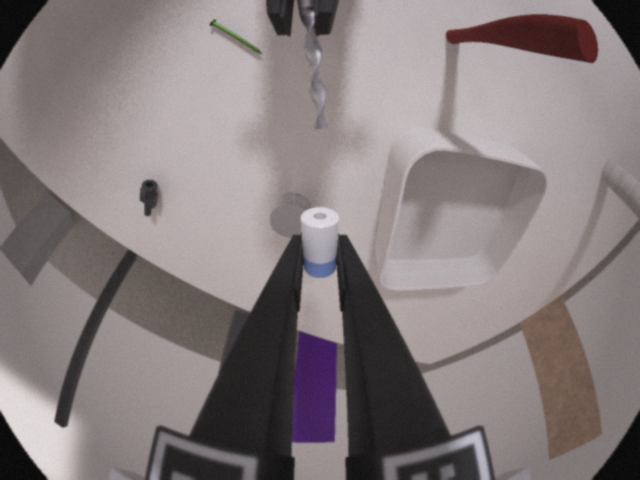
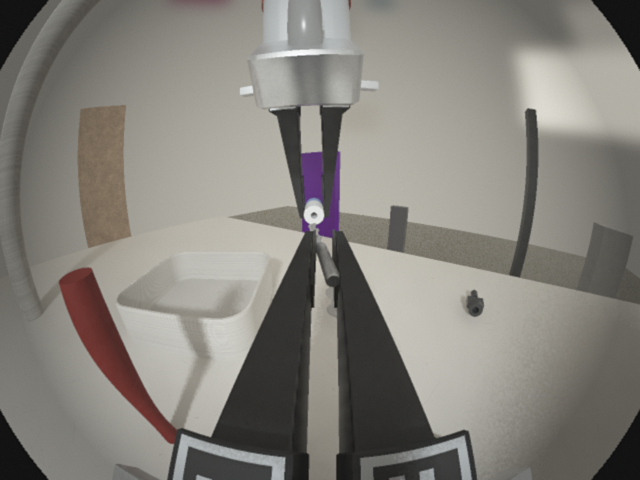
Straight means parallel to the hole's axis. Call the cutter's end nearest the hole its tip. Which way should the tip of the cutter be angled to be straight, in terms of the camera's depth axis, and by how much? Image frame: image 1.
Toward the camera, 4.1°
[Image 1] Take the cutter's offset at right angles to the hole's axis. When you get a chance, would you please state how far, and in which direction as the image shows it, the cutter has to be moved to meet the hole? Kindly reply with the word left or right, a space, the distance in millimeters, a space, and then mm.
left 1 mm
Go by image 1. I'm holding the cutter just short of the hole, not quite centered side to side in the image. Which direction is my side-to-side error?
Rightward.
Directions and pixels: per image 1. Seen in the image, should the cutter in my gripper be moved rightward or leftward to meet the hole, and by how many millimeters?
Leftward, 1 mm
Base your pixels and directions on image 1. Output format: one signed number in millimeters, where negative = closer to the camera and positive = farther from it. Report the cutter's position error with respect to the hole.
-4
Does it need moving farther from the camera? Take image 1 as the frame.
Yes.
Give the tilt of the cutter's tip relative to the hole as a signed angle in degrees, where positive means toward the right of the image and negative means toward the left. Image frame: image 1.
+6.0°
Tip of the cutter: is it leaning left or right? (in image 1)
Right.
